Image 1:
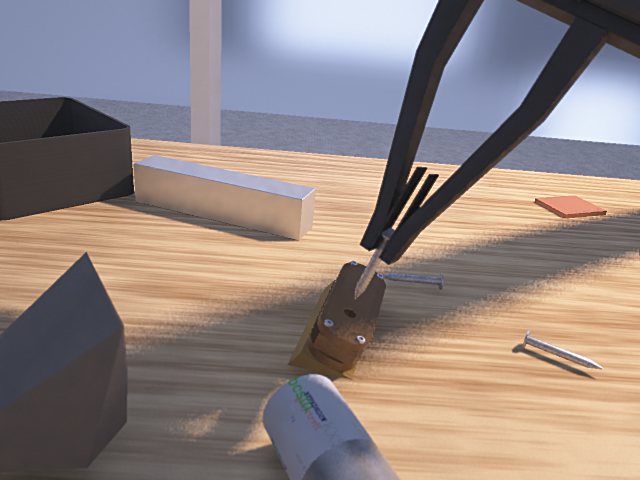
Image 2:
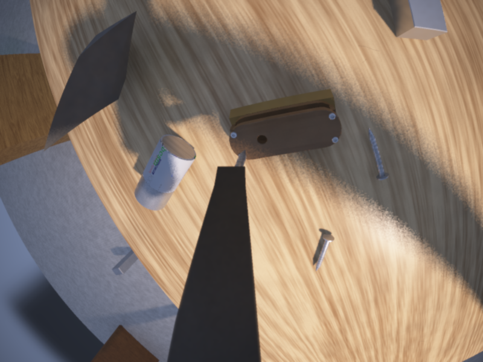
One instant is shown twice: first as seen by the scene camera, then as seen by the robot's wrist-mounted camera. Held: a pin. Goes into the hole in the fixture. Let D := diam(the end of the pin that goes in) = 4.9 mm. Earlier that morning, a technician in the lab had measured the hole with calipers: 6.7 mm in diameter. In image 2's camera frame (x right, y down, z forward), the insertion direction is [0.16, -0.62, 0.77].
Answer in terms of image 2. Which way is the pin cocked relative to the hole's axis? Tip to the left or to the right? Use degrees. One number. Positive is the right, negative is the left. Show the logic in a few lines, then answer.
Tip at (244, 150)
10 mm back along its center line: (241, 158)
If it were straight, that would be at (242, 158)
The difference has a component of 0.5 px to the left
At about 1.67 px/mm, that's 0.5 / 1.67 = 0.3 mm
Its back end leans asin(0.3 / 10) = 2° that way, so its tip points to the right
So: 2

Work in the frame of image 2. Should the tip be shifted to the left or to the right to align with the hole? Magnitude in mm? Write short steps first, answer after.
Tip at (244, 150), hole at (262, 139)
Gap along the axis ≈ 14.5 mm
Pushed straight in, it lands at (247, 139)
Its miss has a component of 13.8 px to the left
Scale that way ≈ 1.46 px/mm
Offset = 13.8 / 1.46 = 9.5 mm
So: 9.5 mm right

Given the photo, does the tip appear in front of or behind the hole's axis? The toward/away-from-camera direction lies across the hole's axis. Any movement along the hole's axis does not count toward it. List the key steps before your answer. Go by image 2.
Image 2: tip at (244, 150), hole at (262, 139)
Image 1: tip at (354, 298), hole at (350, 313)
Let g be the gap along the axis, d the offset away from image 2's camera, and s the offset to the right in image 2
s ≈ -9.4 mm
In image 2 it looks 8.6 mm out along the axis: 0.48 g + 0.87 d + 0.05 s = 8.6
In image 1 it looks 7.0 mm out along the axis: 0.84 g - 0.21 d + 0.5 s = 7.0
Solving: g = 14.5 mm, d = 2.4 mm
So: behind
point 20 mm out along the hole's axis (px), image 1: (366, 283)
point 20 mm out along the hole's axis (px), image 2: (259, 155)
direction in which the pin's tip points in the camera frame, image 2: [0.19, -0.62, 0.76]
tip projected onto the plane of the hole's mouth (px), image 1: (342, 320)

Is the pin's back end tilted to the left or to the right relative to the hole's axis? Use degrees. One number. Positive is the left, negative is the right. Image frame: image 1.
0

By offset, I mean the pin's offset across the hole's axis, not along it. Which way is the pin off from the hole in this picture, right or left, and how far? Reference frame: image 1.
Left, 1.5 mm

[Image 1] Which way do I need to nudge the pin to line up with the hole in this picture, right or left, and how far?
Right, 1.5 mm
